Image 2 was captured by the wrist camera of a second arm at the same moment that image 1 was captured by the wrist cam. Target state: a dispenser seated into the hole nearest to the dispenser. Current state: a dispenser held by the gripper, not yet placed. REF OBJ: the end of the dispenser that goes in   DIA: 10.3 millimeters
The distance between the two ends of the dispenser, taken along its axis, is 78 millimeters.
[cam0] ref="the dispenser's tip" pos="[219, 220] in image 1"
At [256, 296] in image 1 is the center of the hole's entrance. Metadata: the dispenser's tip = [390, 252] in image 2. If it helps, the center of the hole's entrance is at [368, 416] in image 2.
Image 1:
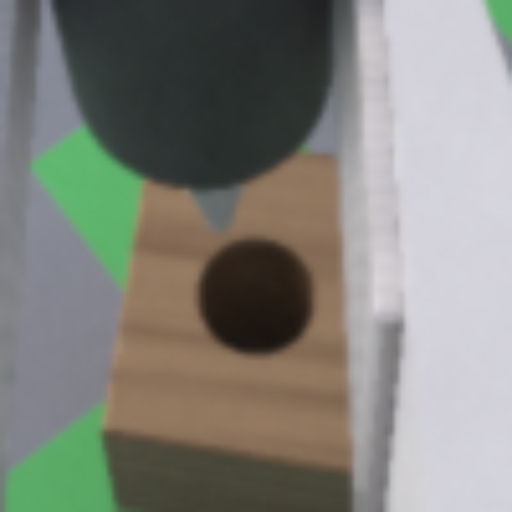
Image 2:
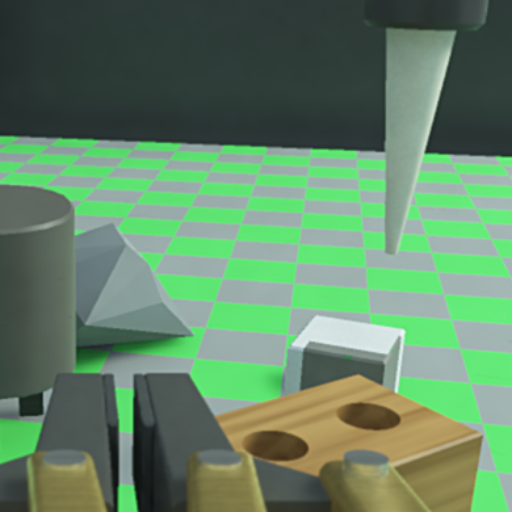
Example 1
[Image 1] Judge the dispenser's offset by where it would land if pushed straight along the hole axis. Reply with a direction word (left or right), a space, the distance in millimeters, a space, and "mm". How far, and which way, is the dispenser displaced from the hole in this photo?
left 3 mm

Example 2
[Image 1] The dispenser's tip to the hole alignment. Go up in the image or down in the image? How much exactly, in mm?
Up, 1 mm

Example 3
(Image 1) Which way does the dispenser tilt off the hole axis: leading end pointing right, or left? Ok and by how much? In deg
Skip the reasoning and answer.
Right, 2°
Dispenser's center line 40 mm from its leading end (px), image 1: [199, 48]
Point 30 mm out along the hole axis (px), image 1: [260, 199]
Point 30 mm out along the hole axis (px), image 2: [386, 250]
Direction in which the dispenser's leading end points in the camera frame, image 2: [-0.02, 0.94, 0.34]
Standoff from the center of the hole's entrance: 29 mm
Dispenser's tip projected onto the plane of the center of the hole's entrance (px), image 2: [372, 408]
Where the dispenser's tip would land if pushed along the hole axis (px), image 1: [220, 311]

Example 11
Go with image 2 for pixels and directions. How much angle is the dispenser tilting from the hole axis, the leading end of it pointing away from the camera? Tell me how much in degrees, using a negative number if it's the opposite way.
-2

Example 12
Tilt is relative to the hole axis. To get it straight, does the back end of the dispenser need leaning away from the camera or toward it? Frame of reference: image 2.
Toward the camera
